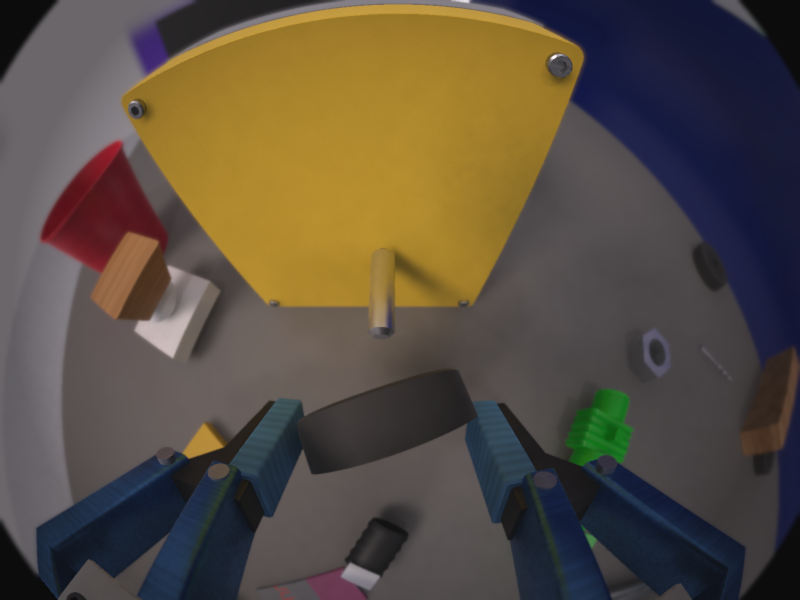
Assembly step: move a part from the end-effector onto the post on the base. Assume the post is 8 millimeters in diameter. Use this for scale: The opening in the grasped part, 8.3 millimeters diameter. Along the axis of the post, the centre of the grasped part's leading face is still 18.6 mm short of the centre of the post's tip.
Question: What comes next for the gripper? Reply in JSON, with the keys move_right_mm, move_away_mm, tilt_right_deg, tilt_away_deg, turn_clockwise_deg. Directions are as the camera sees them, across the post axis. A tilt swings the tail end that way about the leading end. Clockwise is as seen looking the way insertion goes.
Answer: {"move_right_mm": 0.4, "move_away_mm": -1.4, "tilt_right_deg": -20, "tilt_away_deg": 2, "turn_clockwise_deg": 0}
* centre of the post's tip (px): (381, 336)
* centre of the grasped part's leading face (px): (378, 401)
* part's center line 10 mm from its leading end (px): (390, 434)
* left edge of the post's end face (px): (372, 336)
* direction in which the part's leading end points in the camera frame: [-0.35, -0.84, 0.41]
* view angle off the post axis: 71.7 deg
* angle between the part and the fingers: 56.1 deg
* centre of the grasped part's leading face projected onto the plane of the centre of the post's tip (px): (379, 338)
